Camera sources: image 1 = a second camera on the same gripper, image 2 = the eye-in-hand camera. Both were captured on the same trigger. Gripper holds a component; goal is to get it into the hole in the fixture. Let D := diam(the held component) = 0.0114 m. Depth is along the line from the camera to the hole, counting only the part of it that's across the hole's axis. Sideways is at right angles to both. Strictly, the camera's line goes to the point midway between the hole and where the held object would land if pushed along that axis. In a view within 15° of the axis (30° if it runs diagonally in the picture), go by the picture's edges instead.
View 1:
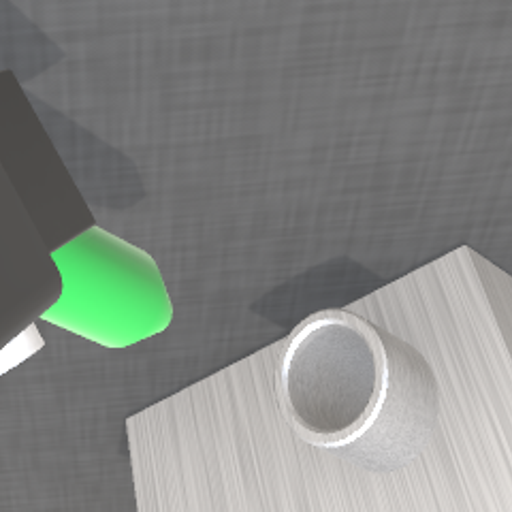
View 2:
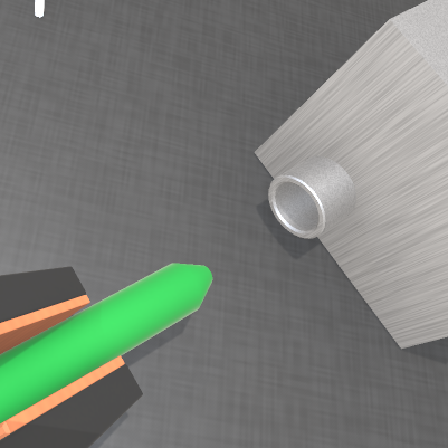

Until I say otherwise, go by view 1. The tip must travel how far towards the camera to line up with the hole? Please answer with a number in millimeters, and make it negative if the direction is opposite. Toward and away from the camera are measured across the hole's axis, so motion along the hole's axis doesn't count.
-0.4
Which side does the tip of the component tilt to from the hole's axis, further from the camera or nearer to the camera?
further
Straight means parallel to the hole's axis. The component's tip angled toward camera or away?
away
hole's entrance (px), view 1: [327, 374]
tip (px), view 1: [157, 313]
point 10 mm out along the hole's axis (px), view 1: [282, 350]
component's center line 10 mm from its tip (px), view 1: [104, 288]
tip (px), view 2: [205, 274]
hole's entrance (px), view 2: [294, 207]
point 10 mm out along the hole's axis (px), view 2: [267, 225]
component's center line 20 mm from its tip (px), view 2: [135, 314]
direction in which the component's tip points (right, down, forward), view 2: [0.81, -0.33, 0.49]
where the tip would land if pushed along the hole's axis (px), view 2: [303, 209]
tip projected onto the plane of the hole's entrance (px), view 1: [321, 397]
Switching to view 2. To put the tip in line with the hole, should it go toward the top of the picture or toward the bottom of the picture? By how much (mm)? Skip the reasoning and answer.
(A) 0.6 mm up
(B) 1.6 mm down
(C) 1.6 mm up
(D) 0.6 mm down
C
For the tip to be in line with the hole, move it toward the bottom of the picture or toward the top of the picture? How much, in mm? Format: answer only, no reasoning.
1.6 mm up
